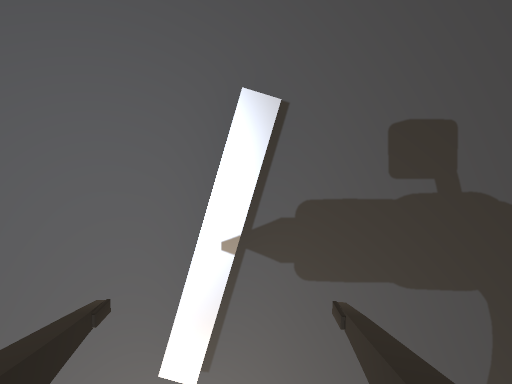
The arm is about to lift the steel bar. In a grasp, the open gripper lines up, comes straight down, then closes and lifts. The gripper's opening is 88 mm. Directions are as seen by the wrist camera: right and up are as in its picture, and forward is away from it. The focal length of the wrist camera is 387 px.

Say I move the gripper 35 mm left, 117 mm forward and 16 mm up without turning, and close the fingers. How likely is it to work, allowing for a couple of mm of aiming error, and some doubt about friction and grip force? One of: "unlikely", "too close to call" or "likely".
likely
